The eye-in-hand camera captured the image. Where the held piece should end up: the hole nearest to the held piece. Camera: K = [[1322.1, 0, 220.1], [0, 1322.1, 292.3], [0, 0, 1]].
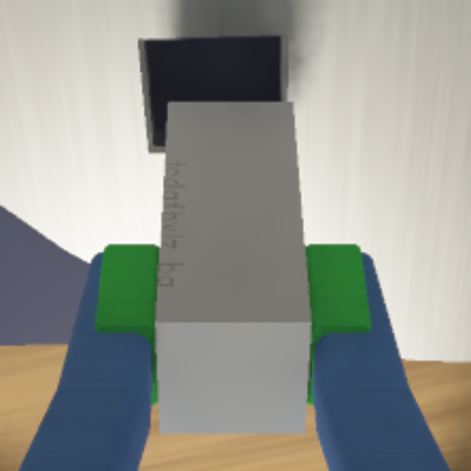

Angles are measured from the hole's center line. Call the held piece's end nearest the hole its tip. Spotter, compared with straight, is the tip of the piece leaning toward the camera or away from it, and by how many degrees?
Away from the camera, 7°
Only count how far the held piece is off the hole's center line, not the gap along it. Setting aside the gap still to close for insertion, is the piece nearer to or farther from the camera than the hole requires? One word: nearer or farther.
farther
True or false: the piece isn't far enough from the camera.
False
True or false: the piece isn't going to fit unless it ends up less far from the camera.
True
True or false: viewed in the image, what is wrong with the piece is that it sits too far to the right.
True
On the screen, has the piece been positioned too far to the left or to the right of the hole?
It has been positioned too far to the right.
